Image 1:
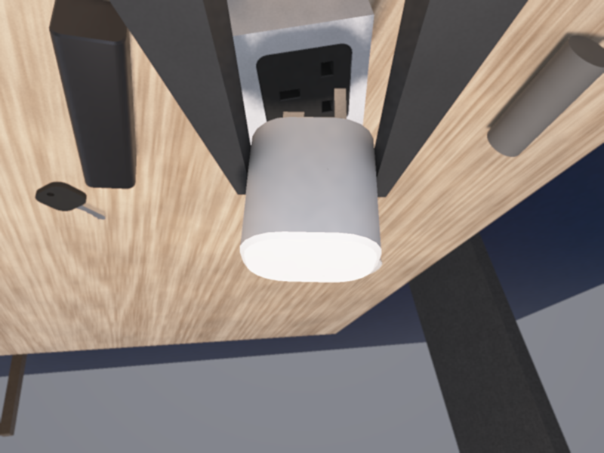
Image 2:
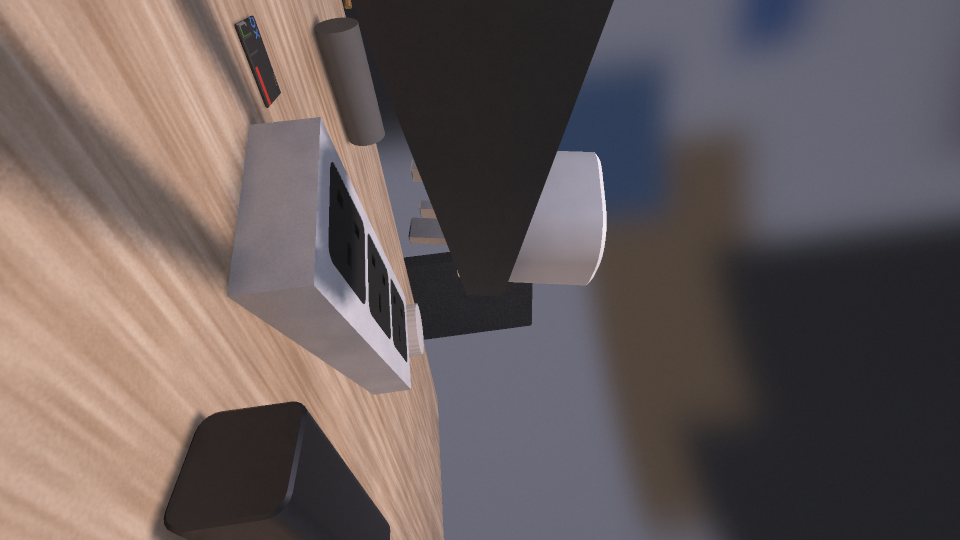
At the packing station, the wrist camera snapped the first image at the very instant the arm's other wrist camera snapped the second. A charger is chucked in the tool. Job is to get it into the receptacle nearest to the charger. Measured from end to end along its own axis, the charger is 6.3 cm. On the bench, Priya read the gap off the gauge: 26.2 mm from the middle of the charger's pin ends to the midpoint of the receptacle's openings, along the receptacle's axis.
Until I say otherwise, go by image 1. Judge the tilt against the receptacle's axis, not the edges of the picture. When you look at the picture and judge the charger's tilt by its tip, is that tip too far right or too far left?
The tip is too far right.
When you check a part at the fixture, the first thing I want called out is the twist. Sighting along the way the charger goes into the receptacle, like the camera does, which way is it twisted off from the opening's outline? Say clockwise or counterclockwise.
clockwise
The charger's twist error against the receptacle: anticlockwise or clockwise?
The twist error is clockwise.
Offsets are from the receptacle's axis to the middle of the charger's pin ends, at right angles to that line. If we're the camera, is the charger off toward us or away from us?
toward us
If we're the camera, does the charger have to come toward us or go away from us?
away from us
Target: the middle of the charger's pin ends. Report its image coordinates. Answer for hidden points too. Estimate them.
[313, 114]
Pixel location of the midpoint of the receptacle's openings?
[306, 92]
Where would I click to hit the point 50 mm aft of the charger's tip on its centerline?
[310, 228]
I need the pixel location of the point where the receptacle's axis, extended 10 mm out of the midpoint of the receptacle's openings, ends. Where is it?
[310, 108]
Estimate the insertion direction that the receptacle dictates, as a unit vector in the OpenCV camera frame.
[-0.16, -0.86, 0.48]
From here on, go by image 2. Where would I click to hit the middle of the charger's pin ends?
[413, 212]
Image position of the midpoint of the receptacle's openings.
[349, 237]
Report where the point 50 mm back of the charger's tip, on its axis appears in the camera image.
[555, 218]
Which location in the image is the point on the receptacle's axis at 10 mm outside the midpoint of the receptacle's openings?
[376, 234]
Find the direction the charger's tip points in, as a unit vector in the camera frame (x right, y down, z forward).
[-1.00, -0.04, 0.03]
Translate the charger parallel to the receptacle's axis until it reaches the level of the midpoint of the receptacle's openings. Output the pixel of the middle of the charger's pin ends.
[338, 221]
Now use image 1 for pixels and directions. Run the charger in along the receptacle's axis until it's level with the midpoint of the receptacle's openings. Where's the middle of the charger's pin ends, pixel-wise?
[302, 69]
